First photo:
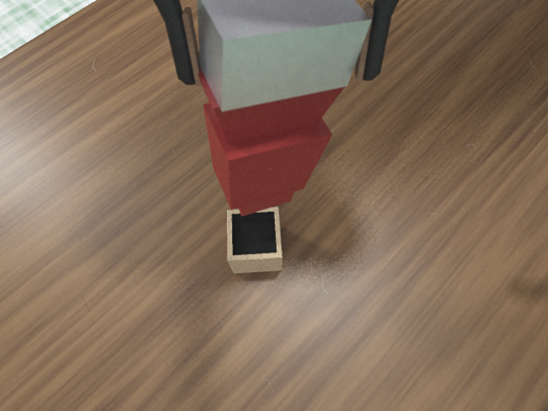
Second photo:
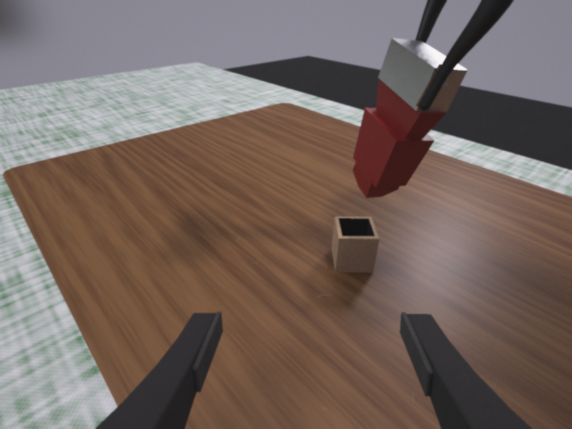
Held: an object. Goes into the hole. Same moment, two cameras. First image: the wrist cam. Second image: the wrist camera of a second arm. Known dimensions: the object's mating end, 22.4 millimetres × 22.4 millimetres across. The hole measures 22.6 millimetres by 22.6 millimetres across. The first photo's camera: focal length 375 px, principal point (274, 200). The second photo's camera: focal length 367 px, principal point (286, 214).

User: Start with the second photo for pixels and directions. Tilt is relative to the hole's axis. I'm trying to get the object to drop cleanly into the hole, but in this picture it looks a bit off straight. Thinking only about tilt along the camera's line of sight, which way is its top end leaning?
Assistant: Toward the camera
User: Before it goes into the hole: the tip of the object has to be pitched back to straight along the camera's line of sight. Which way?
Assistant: Toward the lens
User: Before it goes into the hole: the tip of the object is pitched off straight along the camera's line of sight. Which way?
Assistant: Away from the lens
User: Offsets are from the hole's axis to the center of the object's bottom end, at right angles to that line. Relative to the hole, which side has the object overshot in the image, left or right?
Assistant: Right
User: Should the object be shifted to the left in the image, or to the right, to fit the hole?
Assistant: It should be shifted to the left.
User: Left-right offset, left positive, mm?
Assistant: -5.9 mm
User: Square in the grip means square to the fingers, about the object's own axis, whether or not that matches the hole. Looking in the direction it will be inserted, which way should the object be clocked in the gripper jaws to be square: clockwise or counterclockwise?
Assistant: Clockwise
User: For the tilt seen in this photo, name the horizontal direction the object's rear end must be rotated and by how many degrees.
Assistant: Left, 11.4°
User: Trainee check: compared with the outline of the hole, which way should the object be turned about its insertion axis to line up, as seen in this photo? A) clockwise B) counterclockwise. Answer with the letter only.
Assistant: A
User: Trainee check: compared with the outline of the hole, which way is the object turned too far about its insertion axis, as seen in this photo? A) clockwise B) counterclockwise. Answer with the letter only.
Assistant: B
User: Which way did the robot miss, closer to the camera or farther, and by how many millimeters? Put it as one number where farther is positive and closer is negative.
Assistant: -0.9 mm
